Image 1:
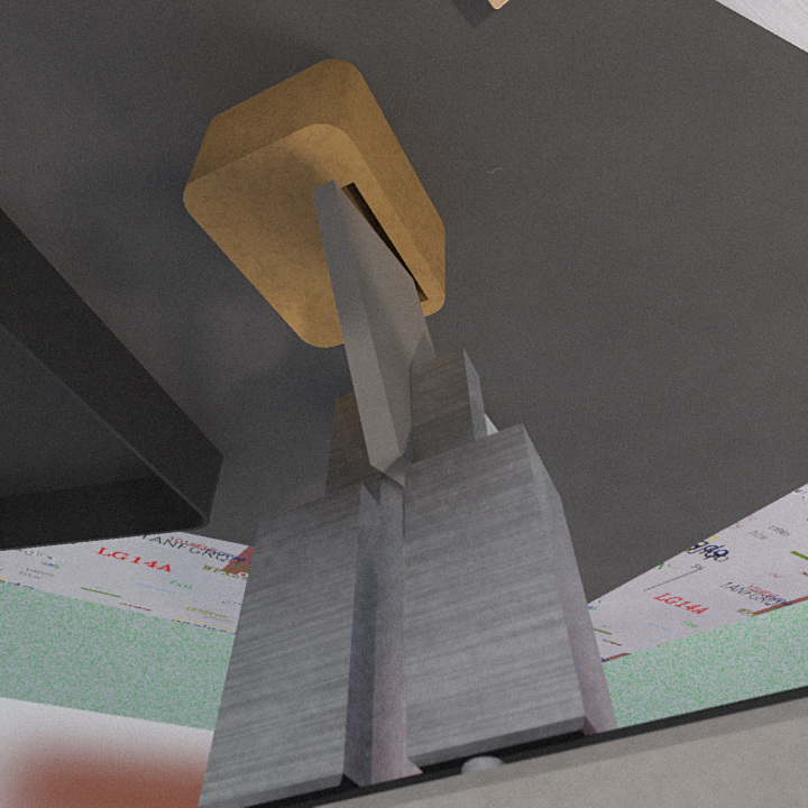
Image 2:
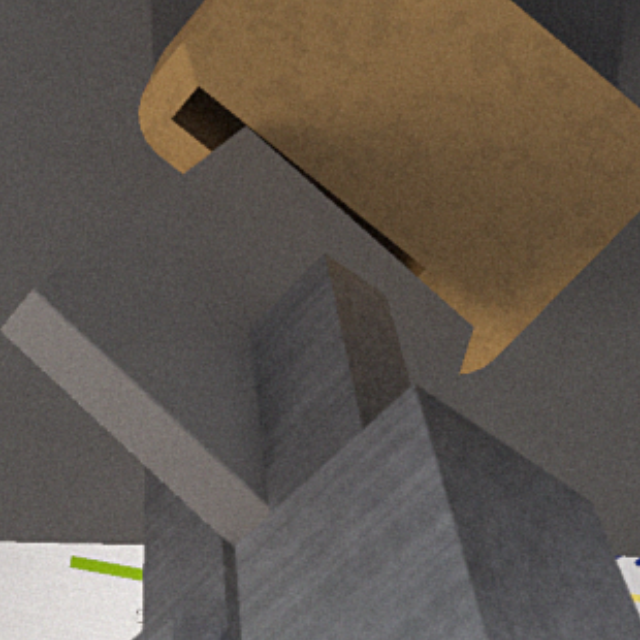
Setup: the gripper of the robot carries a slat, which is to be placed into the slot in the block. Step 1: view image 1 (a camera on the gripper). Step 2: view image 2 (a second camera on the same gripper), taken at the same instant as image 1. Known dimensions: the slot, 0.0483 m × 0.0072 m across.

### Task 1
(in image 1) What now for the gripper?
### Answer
Swing the slat's rear end 15° left and 5° towards the camera, pivoting on its tip. Move the slat 5.1 mm right and 7.8 mm away from the camera. Then guide it straight in.
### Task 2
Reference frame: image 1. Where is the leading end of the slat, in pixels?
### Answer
[367, 239]
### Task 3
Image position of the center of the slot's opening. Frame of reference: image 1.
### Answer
[383, 249]
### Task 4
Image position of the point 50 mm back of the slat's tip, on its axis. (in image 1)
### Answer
[404, 383]
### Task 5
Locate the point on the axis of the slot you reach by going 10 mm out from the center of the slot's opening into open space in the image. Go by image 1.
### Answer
[382, 272]
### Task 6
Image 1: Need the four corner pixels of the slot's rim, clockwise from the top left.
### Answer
[331, 191], [353, 182], [428, 299], [408, 306]
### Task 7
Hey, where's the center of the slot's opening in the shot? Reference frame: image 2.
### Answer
[299, 194]
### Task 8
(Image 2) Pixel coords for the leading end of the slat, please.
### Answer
[345, 239]
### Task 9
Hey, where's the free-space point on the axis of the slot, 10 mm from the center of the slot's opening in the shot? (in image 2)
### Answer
[301, 211]
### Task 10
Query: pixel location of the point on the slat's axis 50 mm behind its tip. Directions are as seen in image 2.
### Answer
[263, 356]
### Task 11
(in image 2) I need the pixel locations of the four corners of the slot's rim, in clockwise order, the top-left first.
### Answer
[198, 85], [426, 268], [396, 299], [170, 119]
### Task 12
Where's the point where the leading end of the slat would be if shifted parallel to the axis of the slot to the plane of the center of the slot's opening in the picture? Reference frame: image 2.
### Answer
[343, 229]
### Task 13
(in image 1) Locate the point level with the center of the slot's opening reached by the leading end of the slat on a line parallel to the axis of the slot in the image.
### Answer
[368, 226]
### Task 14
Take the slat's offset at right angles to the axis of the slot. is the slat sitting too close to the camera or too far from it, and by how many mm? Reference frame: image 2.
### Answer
too far from the camera, 7.1 mm
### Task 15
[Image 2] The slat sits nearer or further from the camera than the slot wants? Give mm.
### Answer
Further, 7.1 mm.
